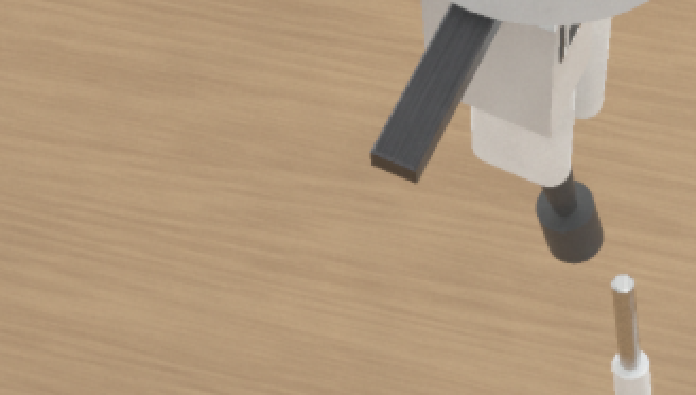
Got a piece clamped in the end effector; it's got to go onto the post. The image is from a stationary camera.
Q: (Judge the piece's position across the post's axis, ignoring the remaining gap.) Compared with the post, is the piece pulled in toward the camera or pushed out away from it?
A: Pushed out
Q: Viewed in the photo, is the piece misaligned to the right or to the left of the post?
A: Left
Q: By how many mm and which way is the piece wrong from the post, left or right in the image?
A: 10.3 mm left
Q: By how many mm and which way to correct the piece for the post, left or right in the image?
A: 10.3 mm right
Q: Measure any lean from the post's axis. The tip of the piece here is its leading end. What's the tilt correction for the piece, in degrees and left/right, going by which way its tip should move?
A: 4.8° left
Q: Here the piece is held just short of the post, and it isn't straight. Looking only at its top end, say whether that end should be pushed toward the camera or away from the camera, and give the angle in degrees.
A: Away from the camera, 11.7°
